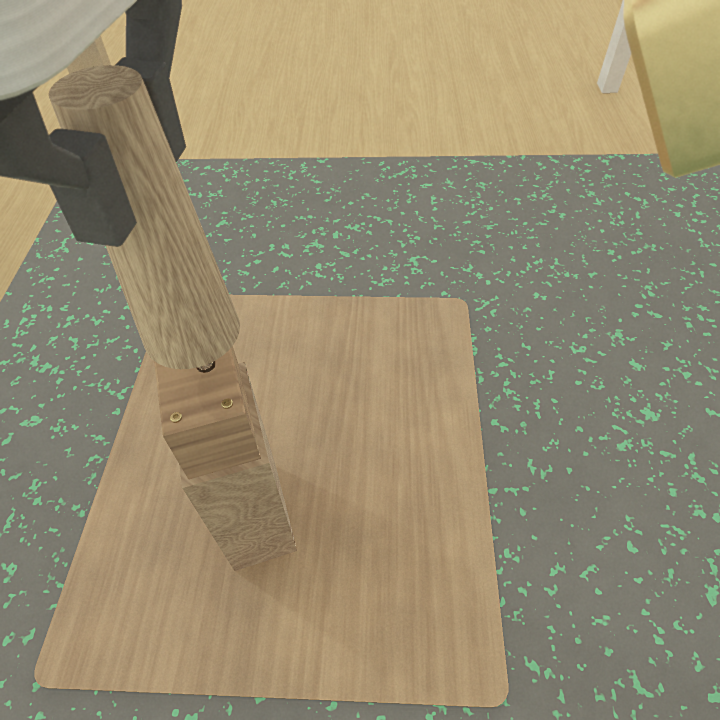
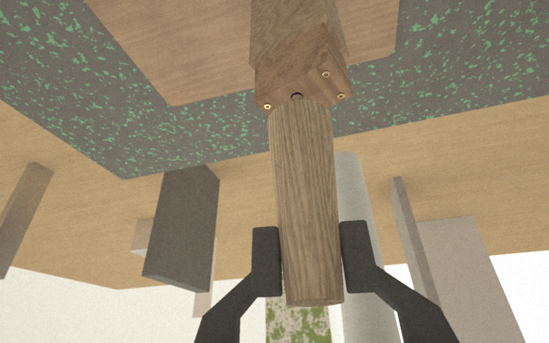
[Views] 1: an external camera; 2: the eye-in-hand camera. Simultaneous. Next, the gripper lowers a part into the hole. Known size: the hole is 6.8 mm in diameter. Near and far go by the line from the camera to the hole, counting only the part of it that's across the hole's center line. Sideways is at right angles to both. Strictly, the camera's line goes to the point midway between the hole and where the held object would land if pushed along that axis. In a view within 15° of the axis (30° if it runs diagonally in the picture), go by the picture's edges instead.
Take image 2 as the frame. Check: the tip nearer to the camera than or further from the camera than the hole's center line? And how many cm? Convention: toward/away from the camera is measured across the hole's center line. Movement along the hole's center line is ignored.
0.0 cm

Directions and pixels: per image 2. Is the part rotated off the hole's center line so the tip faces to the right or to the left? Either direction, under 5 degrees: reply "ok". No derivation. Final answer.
ok
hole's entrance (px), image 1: x=205, y=364
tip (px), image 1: x=204, y=363
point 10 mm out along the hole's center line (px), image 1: x=199, y=348
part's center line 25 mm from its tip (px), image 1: x=187, y=319
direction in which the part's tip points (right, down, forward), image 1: [0.02, 0.61, 0.79]
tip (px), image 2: x=296, y=98
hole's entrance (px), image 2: x=296, y=97
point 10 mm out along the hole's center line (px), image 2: x=298, y=110
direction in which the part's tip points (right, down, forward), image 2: [-0.02, -0.84, 0.54]
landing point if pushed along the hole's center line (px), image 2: x=296, y=97
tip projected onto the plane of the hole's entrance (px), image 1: x=205, y=364
